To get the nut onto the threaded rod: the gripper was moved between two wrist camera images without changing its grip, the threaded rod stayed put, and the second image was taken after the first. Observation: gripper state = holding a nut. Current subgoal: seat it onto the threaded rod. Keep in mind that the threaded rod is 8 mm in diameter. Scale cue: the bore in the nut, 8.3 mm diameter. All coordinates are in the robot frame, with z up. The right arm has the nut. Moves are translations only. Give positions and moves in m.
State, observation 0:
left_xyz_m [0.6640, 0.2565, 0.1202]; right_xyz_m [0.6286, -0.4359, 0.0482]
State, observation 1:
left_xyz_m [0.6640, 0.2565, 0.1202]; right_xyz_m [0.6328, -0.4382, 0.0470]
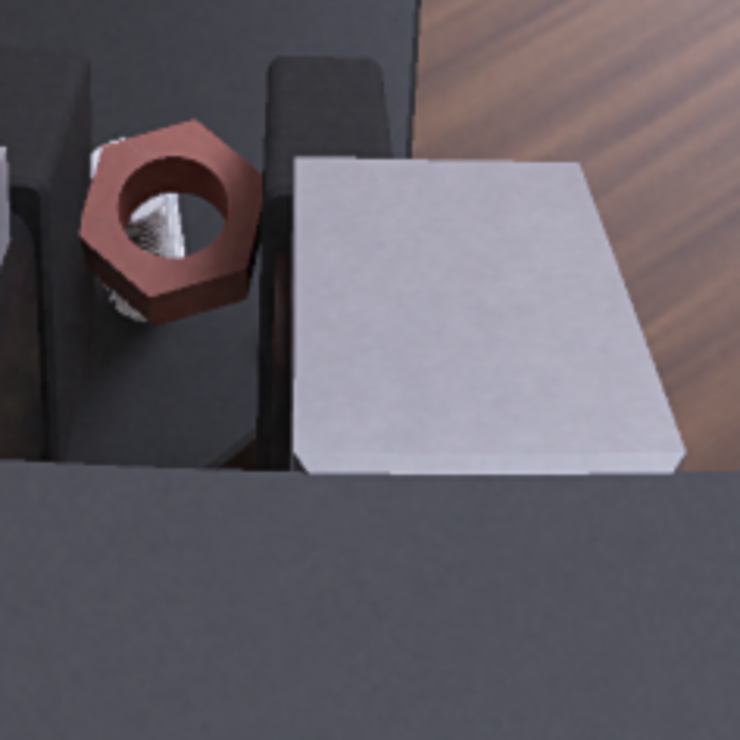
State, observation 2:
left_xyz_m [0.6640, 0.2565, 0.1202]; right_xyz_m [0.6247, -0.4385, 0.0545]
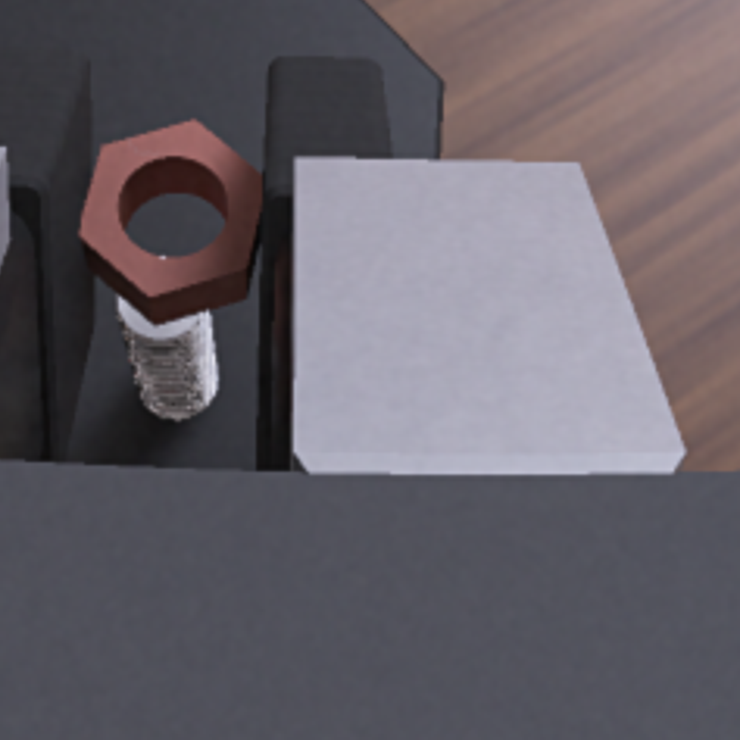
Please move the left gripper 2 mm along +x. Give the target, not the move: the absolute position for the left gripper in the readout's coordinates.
[0.6660, 0.2565, 0.1202]
